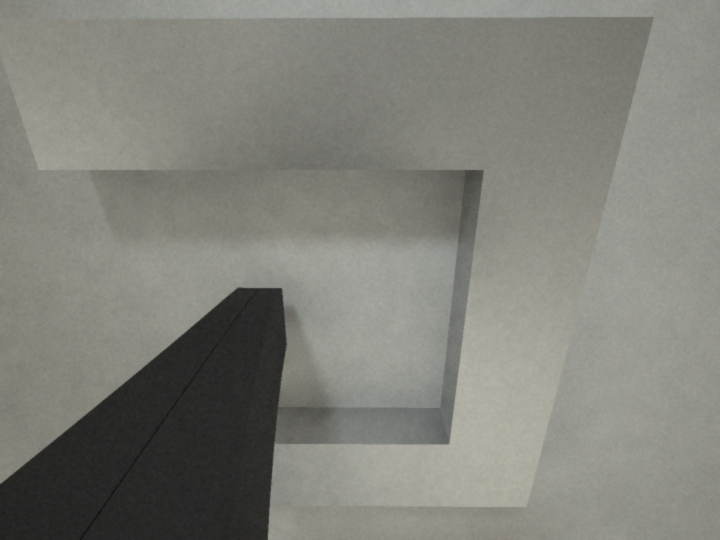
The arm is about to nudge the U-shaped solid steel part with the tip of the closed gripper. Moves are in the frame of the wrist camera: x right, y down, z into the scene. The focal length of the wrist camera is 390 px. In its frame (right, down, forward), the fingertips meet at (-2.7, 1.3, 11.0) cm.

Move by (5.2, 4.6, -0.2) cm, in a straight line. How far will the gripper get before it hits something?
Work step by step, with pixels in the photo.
Path of the gripper's tip: (264, 314) to (448, 480)
Height above the table: 0.5 cm to 2.5 cm
Nothing is in the way.
Answer: All the way
